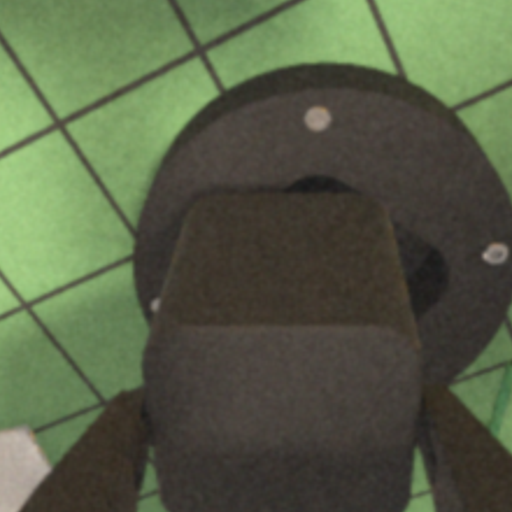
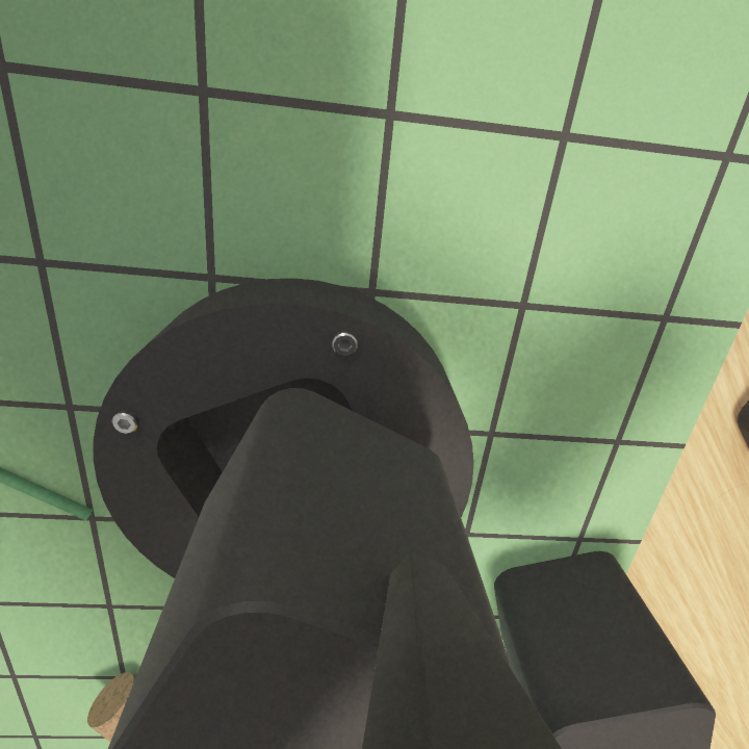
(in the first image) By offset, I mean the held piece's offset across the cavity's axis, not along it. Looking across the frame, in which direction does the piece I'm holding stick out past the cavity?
To the left.

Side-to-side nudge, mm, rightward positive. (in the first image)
11.2 mm

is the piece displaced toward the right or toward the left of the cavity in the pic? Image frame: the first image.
toward the left

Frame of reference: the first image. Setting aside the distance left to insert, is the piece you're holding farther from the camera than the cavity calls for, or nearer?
Nearer

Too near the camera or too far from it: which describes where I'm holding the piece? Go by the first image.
Too near the camera.

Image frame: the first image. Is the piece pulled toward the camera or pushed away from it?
pulled
